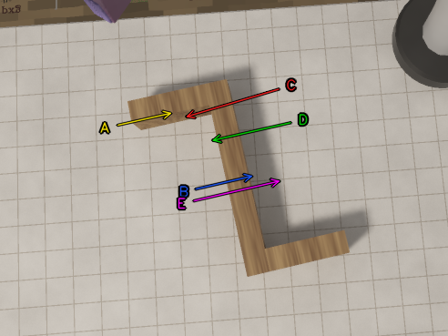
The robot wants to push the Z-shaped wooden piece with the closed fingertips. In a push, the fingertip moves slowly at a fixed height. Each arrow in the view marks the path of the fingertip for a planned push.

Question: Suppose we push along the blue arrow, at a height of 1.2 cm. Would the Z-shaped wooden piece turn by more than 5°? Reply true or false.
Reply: false
